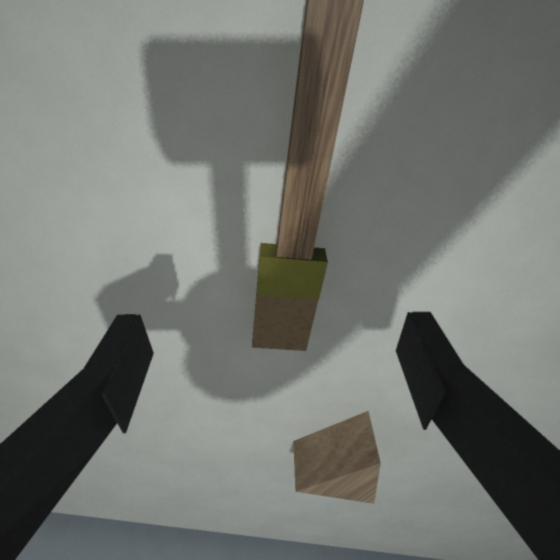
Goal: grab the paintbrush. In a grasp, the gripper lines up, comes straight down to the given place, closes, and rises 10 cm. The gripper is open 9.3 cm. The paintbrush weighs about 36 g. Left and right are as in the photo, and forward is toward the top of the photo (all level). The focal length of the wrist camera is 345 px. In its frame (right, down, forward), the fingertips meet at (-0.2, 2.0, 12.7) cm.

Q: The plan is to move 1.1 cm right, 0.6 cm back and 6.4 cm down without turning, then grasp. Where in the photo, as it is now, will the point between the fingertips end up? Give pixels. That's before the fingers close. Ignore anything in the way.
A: (295, 250)

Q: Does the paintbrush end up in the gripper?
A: Yes.
